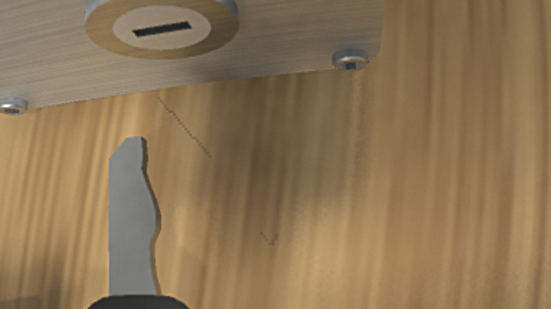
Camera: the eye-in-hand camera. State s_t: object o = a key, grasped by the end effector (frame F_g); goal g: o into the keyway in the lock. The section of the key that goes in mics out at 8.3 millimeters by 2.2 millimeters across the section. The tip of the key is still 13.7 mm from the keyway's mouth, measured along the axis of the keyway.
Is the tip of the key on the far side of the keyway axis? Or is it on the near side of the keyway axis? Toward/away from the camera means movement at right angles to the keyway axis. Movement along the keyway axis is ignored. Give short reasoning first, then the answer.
Tip at (136, 138), keyway at (161, 29)
Gap along the axis ≈ 13.7 mm
Pushed straight in, it lands at (137, 59)
Its miss has a component of 30.1 px to the far side
Scale that way ≈ 2.75 px/mm
Offset = 30.1 / 2.75 = 10.9 mm
=> Far side

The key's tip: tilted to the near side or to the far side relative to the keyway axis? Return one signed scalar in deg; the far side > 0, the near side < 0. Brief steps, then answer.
If it were straight, the key would be seen about 74° from end-on
It's seen about 74° from end-on
Its tail end leans 74 - 74 = 0°
=> 0

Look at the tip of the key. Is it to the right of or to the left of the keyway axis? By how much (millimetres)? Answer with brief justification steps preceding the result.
Tip at (136, 138), keyway at (161, 29)
Gap along the axis ≈ 13.7 mm
Pushed straight in, it lands at (137, 59)
Its miss has a component of 24.4 px left
Scale that way ≈ 6.46 px/mm
Offset = 24.4 / 6.46 = 3.8 mm
=> Left, 3.8 mm
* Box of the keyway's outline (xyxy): [131, 20, 192, 37]
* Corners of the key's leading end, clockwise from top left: (126, 137), (140, 135), (146, 139), (132, 141)
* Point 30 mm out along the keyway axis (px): (163, 234)
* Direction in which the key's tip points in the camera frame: [-0.03, -0.99, 0.15]
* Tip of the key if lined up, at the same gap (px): (162, 116)
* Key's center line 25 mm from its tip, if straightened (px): (138, 299)
